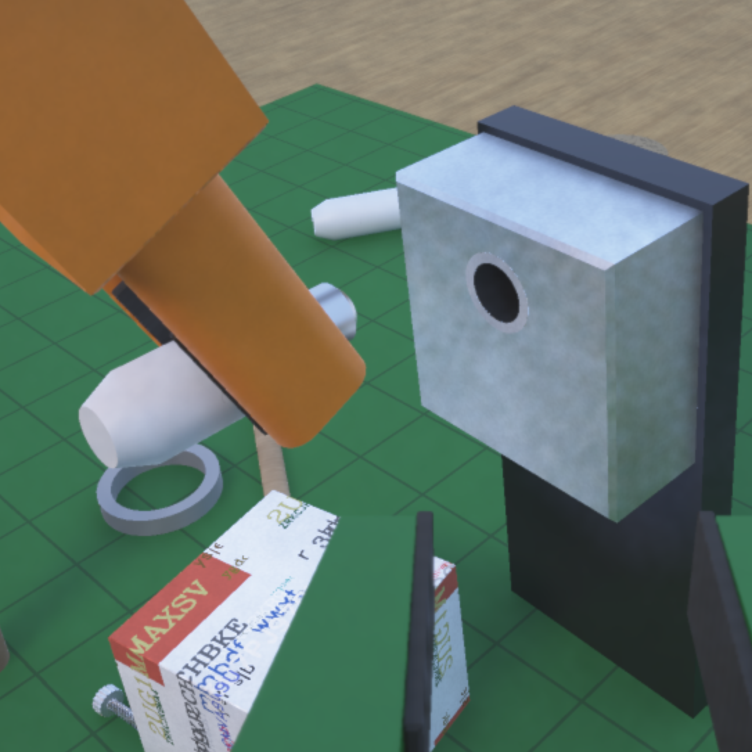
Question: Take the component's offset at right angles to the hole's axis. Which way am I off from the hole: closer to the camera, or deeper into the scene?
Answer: Deeper into the scene.
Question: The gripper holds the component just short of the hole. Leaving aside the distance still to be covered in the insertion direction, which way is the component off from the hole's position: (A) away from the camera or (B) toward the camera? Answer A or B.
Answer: A
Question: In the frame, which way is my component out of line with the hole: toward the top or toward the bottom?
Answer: top
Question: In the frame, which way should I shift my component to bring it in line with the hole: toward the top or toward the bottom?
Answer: bottom
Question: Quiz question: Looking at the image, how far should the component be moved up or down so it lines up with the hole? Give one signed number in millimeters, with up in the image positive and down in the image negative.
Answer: -11.2 mm
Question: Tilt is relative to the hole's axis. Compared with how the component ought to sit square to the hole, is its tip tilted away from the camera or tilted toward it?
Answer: Away from the camera
